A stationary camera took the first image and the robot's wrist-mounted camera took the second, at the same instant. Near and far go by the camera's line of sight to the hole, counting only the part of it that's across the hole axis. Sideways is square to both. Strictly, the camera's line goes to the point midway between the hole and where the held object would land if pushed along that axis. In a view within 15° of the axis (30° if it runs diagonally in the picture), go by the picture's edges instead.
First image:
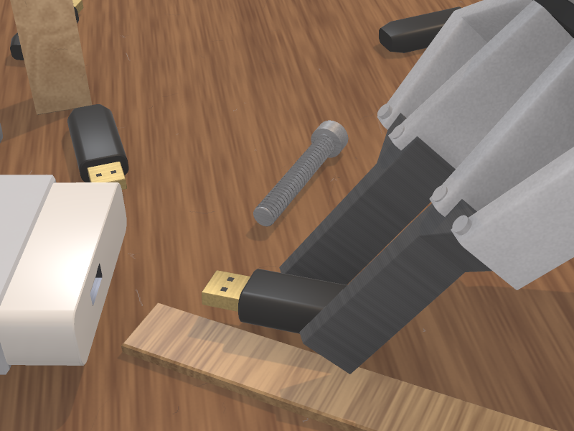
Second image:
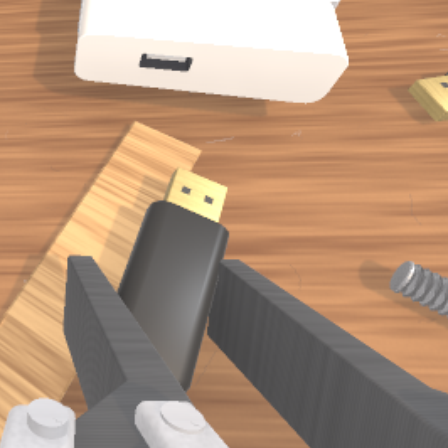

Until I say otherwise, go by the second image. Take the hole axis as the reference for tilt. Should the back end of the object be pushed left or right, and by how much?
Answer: Right, 14°
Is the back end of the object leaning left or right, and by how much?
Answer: Left, 14°
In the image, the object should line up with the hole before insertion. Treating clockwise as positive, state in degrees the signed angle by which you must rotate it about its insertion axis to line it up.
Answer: -7°
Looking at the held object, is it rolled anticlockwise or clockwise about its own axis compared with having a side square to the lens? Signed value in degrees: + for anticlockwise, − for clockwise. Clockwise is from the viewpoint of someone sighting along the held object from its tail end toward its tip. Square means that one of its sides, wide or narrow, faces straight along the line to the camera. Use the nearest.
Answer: -13
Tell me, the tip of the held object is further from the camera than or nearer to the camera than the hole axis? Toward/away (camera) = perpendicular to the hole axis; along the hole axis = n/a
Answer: further
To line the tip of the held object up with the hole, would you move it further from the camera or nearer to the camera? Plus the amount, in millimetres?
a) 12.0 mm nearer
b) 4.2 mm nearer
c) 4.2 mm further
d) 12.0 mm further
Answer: a
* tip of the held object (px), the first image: x=209, y=287
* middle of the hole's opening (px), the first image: x=96, y=284
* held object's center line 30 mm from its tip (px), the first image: x=308, y=306
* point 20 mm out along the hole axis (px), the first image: x=167, y=284
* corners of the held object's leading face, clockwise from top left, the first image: x=216, y=269, x=216, y=282, x=201, y=305, x=201, y=292
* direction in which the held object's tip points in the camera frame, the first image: [-0.95, -0.16, 0.25]
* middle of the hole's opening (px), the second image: x=165, y=62
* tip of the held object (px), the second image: x=199, y=180
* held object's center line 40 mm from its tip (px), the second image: x=152, y=331
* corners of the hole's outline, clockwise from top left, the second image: x=142, y=53, x=193, y=57, x=188, y=71, x=138, y=67
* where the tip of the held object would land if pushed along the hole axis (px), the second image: x=195, y=91
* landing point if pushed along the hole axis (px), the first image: x=108, y=286
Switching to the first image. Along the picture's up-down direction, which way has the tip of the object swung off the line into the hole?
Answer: Upward
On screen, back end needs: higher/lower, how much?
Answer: Higher, 10°
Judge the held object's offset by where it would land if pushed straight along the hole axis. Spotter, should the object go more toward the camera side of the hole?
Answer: Yes
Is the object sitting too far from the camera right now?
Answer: Yes
